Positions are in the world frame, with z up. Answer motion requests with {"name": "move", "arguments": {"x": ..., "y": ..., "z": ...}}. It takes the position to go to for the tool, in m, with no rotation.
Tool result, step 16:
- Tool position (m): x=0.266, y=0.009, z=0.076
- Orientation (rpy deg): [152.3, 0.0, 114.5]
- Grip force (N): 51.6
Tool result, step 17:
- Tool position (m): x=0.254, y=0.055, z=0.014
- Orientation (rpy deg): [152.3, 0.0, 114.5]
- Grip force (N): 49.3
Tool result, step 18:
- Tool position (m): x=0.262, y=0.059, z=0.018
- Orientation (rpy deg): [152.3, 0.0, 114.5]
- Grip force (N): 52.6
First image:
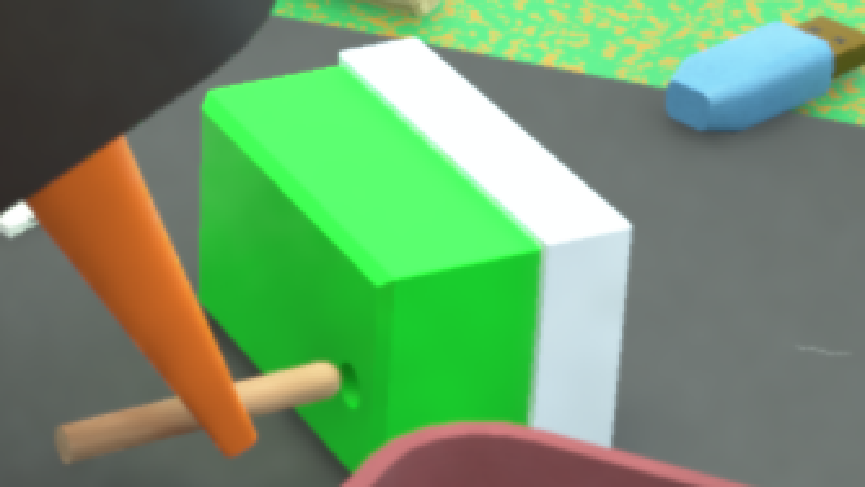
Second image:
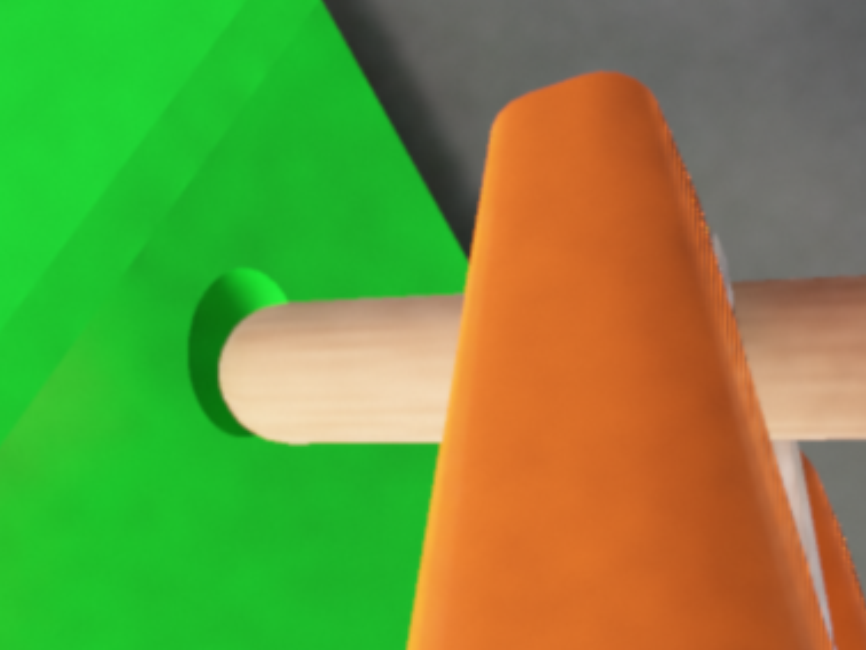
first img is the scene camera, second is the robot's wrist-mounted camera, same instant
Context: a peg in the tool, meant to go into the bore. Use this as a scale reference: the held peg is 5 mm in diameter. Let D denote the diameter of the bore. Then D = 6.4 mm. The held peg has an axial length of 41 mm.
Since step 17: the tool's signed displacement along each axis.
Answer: x=0.008, y=0.004, z=0.004
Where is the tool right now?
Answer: x=0.262, y=0.059, z=0.018
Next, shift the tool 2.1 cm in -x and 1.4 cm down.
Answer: {"name": "move", "arguments": {"x": 0.241, "y": 0.059, "z": 0.004}}
